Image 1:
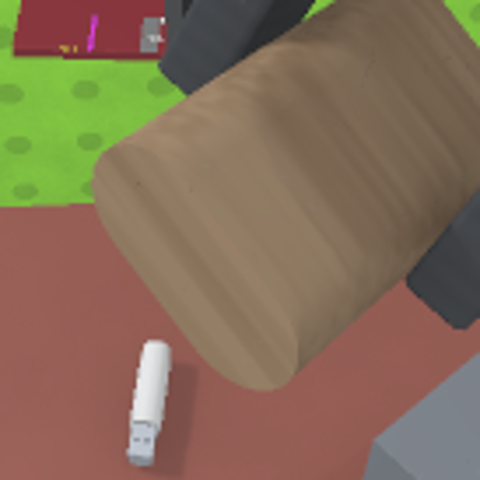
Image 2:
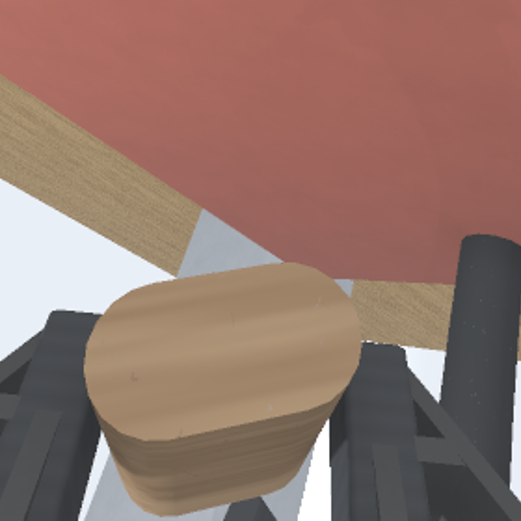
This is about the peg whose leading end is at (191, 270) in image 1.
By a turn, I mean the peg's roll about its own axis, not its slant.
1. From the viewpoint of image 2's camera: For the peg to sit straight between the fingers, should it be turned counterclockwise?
No
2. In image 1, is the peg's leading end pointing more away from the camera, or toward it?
Toward
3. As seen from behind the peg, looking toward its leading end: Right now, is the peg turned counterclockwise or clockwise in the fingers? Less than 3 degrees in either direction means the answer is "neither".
Counterclockwise
